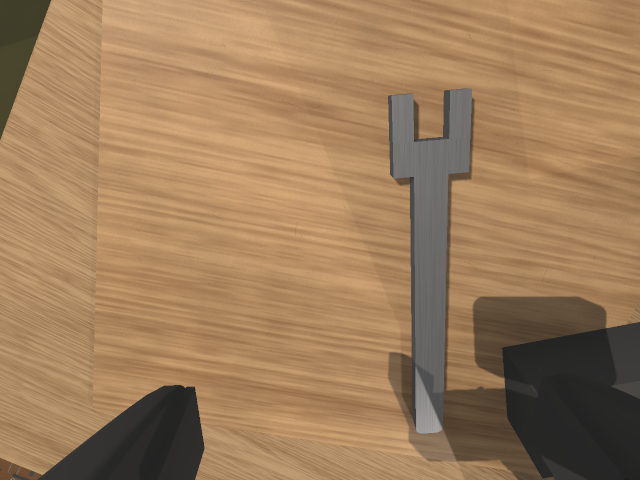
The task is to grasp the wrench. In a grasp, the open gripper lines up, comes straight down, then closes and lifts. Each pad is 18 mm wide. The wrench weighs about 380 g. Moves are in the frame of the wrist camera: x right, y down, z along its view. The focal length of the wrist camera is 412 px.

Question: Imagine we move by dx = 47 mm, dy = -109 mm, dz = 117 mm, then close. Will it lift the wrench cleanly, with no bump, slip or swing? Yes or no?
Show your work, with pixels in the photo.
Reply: Open fingertips: [358, 106] and [507, 102]
Their height above the table: 6 mm
Way in: clear.
The fingers overlap it by 4 mm from their tips.
Width at the pads: 40 mm
Once gripped, the pads press on it head-on.
Weight: about 380 g
Center of mass: [428, 269], 93 mm horizontally from the middle of where it's gripped
That's more twist than the pads can resist.
Answer: No
